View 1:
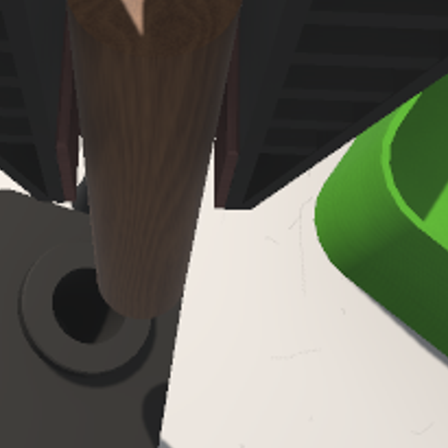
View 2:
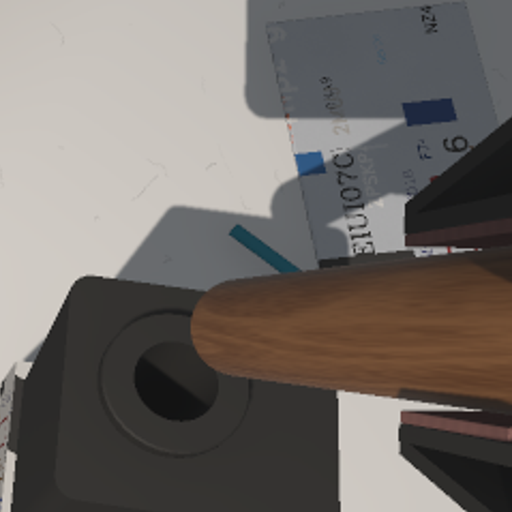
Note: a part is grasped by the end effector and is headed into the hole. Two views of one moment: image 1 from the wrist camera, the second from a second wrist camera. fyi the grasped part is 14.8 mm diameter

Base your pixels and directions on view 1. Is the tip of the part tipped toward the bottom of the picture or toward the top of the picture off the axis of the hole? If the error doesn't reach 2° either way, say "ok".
ok
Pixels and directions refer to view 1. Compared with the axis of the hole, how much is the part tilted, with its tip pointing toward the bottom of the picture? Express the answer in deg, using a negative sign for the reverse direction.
0
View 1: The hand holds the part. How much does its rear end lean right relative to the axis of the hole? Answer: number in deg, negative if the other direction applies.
-22
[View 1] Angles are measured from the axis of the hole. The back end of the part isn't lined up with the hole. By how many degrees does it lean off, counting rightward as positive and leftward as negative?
-22°
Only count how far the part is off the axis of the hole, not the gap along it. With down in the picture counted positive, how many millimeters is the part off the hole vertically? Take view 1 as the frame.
1.3 mm
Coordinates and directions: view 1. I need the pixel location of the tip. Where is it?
(141, 276)
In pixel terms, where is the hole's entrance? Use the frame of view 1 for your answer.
(89, 305)
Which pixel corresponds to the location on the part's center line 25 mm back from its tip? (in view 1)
(143, 226)
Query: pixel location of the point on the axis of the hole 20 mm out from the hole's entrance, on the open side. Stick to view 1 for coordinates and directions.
(127, 278)
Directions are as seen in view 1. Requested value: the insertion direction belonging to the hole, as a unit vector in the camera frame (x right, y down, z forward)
[-0.38, 0.30, 0.87]
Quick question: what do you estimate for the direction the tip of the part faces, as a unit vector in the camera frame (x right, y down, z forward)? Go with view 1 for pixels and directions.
[-0.02, 0.33, 0.94]
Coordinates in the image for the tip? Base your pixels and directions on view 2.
(239, 327)
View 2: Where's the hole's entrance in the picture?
(176, 380)
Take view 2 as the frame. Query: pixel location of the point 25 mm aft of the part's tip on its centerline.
(319, 328)
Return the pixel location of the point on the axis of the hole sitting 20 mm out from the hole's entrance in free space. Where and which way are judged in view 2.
(215, 342)
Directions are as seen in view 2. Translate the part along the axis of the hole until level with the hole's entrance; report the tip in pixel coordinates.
(183, 381)
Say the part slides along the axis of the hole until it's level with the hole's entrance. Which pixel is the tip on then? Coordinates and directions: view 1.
(89, 312)
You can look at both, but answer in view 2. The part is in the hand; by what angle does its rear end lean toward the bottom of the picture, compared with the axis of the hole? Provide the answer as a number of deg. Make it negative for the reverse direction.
22
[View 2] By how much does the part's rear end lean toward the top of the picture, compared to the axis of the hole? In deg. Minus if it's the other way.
-22
